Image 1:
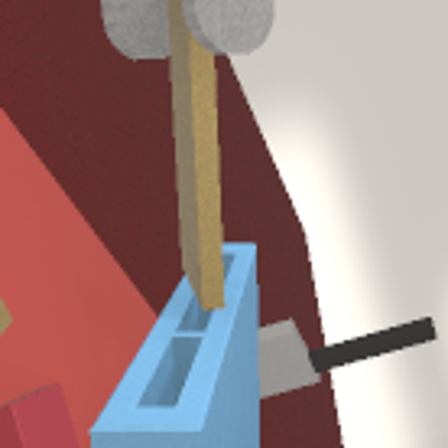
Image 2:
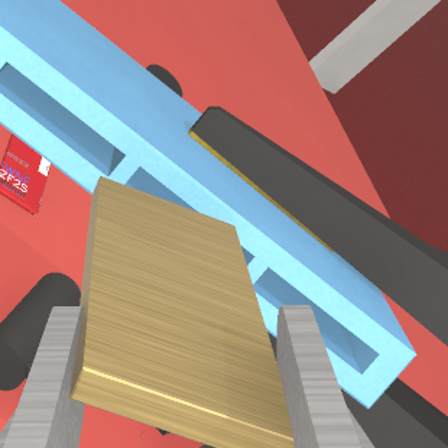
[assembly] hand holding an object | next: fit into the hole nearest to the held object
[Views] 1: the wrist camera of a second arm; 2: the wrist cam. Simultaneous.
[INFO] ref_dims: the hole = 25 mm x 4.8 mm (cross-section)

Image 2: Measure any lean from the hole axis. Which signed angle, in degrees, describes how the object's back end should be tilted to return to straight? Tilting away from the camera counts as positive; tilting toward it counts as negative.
-2°
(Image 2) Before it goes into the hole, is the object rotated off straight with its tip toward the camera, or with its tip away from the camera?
It's rotated with its tip toward the camera.
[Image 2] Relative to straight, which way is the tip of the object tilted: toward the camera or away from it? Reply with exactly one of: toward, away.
toward
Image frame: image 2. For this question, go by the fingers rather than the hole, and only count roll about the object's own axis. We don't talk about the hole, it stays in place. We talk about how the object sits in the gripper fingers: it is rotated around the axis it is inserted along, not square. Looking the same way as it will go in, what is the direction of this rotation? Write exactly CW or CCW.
CW
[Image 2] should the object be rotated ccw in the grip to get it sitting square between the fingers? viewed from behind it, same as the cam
yes
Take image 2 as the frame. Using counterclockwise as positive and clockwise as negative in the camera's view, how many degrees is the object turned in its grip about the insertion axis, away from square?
-23°
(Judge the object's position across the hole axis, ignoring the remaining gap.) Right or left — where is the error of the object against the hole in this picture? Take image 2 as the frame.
Left
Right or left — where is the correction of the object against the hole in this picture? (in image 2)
Right
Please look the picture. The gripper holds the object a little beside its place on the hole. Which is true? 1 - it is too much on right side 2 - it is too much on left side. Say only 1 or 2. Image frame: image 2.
2
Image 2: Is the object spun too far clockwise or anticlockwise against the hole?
anticlockwise
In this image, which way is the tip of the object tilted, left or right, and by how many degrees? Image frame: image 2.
Left, 2 degrees
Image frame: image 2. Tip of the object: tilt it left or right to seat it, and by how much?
Right by 2°
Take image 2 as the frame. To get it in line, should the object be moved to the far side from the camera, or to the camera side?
To the far side from the camera, 3.0 mm.
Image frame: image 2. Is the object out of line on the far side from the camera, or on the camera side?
On the camera side, 3.0 mm.
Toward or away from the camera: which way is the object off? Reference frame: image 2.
Toward the camera
